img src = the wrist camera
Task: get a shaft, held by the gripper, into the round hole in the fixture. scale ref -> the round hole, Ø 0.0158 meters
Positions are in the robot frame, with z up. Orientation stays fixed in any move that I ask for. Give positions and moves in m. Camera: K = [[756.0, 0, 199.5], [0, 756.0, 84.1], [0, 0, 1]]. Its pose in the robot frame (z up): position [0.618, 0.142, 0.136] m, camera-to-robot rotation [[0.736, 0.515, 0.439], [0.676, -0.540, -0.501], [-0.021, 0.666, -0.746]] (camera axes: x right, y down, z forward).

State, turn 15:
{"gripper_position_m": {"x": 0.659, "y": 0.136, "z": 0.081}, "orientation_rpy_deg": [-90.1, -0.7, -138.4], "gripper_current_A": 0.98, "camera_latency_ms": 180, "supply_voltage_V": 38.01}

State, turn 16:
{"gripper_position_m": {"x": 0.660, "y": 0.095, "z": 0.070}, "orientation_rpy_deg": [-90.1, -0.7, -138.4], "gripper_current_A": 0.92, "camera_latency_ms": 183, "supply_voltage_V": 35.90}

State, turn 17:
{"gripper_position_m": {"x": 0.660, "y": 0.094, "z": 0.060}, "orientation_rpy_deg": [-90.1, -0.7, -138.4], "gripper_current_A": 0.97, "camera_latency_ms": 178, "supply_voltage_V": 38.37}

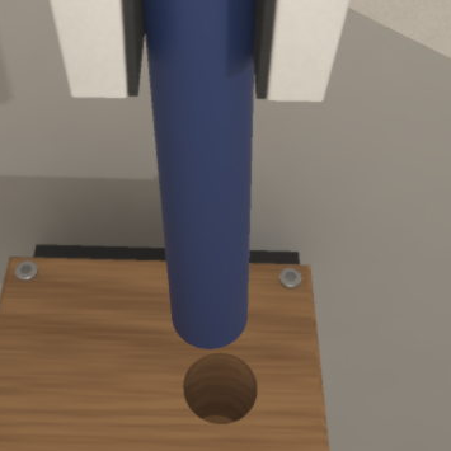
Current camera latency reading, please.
178 ms

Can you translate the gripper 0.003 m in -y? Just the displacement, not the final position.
{"x": 0.000, "y": -0.003, "z": 0.000}
